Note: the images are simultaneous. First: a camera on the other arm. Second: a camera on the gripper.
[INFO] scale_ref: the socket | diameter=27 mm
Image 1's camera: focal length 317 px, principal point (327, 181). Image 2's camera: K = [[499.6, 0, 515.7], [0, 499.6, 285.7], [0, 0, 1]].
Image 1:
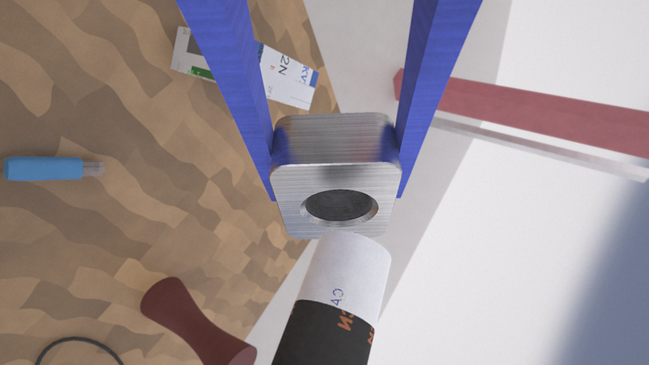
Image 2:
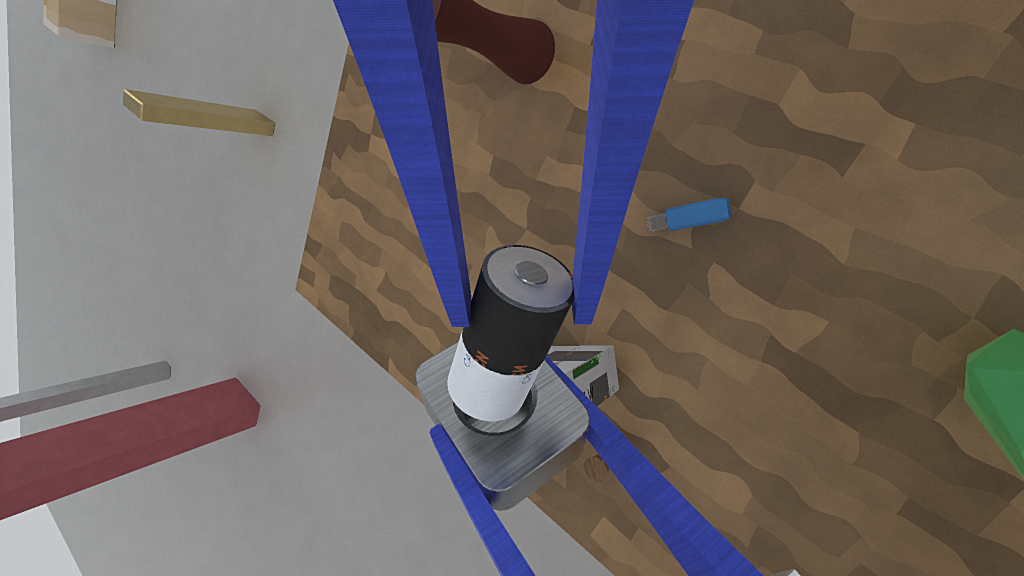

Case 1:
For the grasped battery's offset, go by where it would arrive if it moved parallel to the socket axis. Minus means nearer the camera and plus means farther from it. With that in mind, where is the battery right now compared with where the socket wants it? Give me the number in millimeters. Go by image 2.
-6 mm
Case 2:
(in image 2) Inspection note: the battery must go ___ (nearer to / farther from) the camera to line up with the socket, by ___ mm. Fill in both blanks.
Farther from, 6 mm
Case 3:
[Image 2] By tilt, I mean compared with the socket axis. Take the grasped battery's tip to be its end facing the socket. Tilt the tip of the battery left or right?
Right
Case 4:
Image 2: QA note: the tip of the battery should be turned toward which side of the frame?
Right
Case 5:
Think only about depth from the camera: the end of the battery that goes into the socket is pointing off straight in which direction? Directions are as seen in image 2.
Toward the camera
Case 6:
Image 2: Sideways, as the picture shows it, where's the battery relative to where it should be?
Too far left
